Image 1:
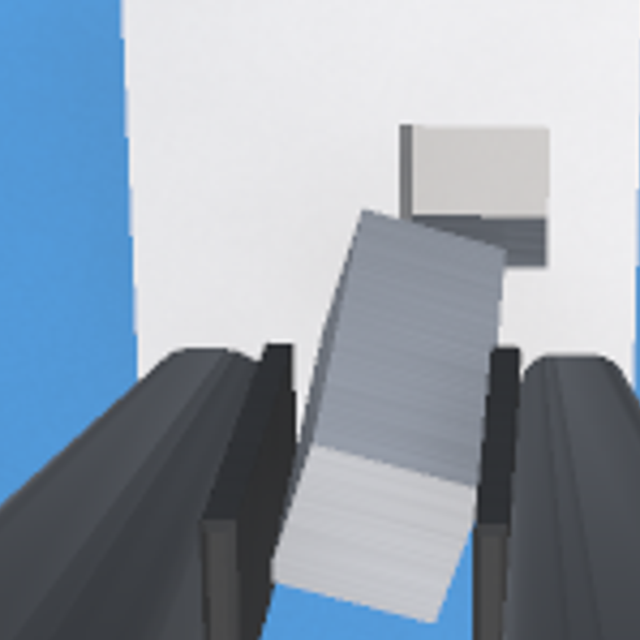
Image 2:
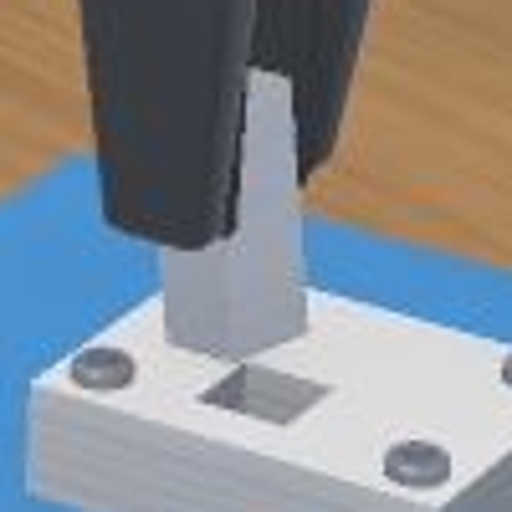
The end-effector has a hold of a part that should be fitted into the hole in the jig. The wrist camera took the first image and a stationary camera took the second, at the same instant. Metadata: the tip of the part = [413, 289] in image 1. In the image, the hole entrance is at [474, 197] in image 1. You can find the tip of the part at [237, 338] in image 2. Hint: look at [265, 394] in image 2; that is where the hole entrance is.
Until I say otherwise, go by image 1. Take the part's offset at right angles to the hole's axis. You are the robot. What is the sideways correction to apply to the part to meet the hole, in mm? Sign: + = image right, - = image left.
+3.2 mm
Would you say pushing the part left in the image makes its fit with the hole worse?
Yes
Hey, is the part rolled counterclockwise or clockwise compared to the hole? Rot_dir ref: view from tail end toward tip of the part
Clockwise
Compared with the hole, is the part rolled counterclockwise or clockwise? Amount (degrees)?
Clockwise, 17 deg
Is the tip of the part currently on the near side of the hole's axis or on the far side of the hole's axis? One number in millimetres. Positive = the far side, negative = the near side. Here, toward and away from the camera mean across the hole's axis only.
6.6
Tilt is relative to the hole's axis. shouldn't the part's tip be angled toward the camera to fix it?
no
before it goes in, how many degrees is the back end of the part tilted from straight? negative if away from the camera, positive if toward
-10°
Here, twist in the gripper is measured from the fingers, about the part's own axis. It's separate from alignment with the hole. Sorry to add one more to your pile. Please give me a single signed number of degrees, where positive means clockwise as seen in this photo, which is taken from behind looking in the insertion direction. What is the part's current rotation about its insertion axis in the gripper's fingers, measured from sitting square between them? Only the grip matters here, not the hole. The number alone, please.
17
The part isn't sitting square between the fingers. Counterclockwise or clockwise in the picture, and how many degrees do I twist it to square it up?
Counterclockwise, 17°
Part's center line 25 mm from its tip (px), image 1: [379, 506]
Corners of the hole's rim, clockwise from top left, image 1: [399, 125], [549, 127], [547, 268], [400, 266]
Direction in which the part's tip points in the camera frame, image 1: [0.00, -0.44, 0.90]
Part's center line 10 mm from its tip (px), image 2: [230, 248]
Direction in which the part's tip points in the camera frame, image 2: [0.14, 0.87, 0.48]
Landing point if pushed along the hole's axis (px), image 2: [235, 364]
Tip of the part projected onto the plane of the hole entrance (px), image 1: [416, 274]
